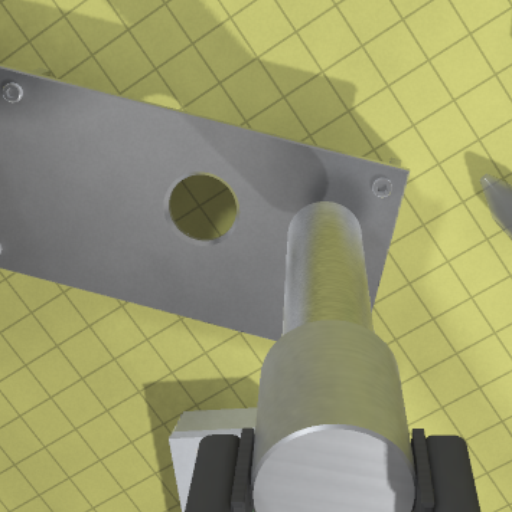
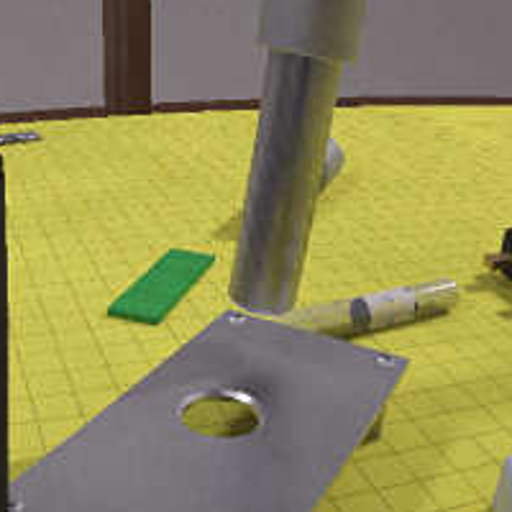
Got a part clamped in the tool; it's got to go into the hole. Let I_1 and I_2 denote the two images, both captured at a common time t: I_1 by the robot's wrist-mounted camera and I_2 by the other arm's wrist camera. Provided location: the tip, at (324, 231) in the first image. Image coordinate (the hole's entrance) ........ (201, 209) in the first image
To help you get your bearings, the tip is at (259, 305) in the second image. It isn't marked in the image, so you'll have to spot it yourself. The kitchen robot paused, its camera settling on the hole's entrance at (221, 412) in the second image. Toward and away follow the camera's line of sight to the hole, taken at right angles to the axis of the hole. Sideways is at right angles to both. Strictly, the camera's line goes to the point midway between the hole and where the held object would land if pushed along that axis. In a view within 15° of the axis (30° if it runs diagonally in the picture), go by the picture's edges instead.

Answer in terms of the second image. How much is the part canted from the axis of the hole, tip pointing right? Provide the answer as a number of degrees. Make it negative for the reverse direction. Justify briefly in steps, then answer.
Tip at (259, 305)
50 mm back along its center line: (297, 104)
If it were straight, that would be at (271, 105)
The difference has a component of 26.9 px right
At about 4.35 px/mm, that's 26.9 / 4.35 = 6.2 mm
Its tail end leans asin(6.2 / 50) = 7° that way, so its tip points left
Final answer: -7
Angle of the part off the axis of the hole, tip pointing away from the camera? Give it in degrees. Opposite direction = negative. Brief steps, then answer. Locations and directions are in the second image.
If it were straight, the part would be seen about 65° from end-on
It's seen about 71° from end-on
Its tail end leans 71 - 65 = 6° away from the camera, so its tip points toward the camera
Final answer: -6
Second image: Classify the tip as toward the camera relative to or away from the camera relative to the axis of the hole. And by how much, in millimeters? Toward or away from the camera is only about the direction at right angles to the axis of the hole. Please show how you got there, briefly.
The second image: tip at (259, 305), hole at (221, 412)
The first image: tip at (324, 231), hole at (201, 209)
Let g be the gap along the axis, d the offset away from the second image's camera, and s the offset to the right in the second image
s ≈ 6.9 mm
In the second image it looks 26.7 mm out along the axis: 0.84 g + 0.54 d - 0.01 s = 26.7
In the first image it looks -14.1 mm out along the axis: 0.37 g - 0.71 d + 0.59 s = -14.1
Solving: g = 11.5 mm, d = 31.6 mm
Final answer: away, 31.6 mm
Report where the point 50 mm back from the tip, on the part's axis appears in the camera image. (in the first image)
(328, 342)
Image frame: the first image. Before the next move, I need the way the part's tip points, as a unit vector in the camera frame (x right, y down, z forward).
[-0.03, -0.38, 0.93]
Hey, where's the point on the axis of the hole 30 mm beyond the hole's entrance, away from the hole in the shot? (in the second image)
(230, 288)
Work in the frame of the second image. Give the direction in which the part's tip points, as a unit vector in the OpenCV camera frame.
[-0.11, 0.93, 0.36]
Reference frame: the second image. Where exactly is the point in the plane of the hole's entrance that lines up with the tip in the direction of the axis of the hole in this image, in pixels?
(256, 347)
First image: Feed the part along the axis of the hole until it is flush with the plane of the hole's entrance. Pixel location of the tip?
(329, 217)
